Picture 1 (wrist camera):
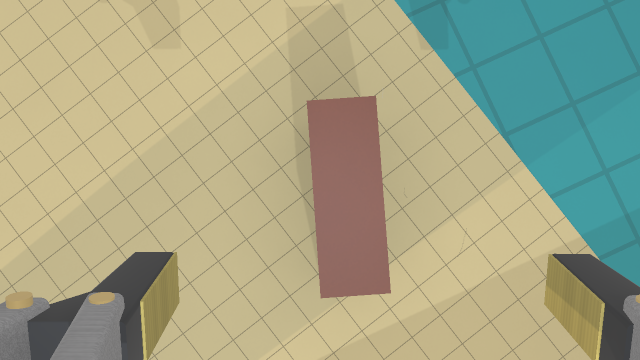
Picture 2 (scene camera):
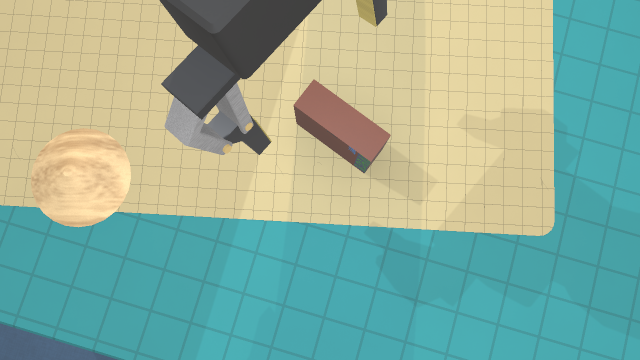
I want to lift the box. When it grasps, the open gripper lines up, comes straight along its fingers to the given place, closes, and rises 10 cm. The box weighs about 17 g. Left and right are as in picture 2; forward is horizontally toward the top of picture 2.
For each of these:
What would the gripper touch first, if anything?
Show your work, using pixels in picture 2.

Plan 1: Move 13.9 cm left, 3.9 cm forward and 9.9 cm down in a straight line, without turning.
Path of the gripper's tip: [316, 77] to [134, 72]
Height above the table: 9.4 cm to -0.5 cm
After 16.4 cm, a finger hits the table at [178, 26].
Answer: The table
